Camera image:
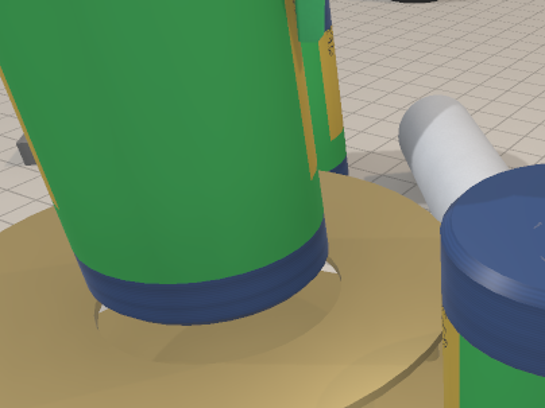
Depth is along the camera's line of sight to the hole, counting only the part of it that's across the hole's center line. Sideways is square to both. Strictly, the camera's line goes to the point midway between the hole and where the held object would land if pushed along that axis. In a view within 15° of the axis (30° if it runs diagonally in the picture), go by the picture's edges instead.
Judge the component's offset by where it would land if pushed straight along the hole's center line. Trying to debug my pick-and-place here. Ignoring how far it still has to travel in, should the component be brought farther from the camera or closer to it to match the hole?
Farther
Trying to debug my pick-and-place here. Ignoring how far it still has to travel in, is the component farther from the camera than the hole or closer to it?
Closer
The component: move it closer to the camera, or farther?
Farther
